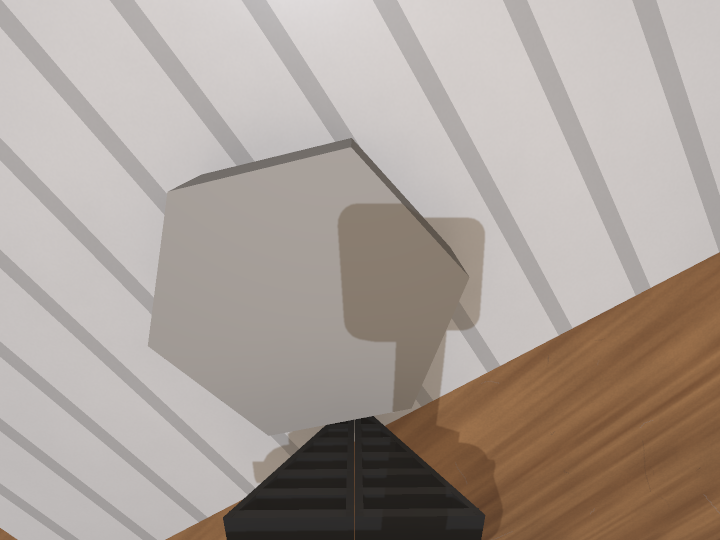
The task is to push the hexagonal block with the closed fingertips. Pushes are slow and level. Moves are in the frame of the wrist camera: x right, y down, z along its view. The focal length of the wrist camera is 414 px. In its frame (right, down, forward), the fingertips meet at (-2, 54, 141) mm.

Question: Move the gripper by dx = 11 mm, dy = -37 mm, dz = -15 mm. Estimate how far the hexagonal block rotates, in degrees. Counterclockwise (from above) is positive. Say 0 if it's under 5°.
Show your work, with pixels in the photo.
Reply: The push goes from (354, 427) to (388, 323).
In the photo, it goes mostly up.
The center of mass is at (308, 293). Projected to the push's height, it's at (310, 283).
The push's line passes right of the center of mass.
Pushing up, right of the center of mass, turns it counterclockwise.
Answer: 16
